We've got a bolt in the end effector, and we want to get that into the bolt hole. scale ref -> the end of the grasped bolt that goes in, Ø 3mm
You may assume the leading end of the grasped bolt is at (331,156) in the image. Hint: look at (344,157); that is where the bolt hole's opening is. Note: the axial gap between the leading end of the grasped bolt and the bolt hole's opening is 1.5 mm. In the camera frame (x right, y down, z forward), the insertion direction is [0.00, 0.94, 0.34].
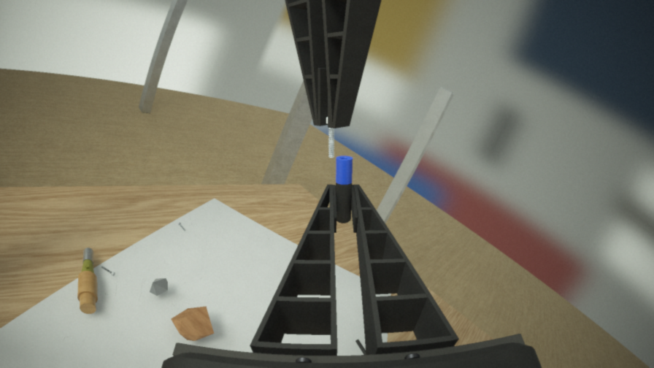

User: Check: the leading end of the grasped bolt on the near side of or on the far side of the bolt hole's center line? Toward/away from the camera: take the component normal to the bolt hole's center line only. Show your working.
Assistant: Tip at (331,156), bolt hole at (344,157)
Gap along the axis ≈ 1.5 mm
Pushed straight in, it lands at (331,159)
Its miss has a component of 1.7 px to the near side
Scale that way ≈ 0.47 px/mm
Offset = 1.7 / 0.47 = 3.6 mm
=> Near side
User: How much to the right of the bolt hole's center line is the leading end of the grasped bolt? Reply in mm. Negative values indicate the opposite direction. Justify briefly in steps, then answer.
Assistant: Tip at (331,156), bolt hole at (344,157)
Gap along the axis ≈ 1.5 mm
Pushed straight in, it lands at (331,159)
Its miss has a component of 13.0 px left
Scale that way ≈ 1.8 px/mm
Offset = 13.0 / 1.8 = 7.2 mm
=> -7.2
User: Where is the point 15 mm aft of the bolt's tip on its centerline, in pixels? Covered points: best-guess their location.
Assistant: (331,130)
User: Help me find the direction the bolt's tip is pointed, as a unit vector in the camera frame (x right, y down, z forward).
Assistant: [0.00, 0.94, 0.34]
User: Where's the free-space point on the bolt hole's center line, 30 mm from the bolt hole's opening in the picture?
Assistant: (345,104)
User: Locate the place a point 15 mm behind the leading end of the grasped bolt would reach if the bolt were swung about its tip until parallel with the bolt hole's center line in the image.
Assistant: (331,130)
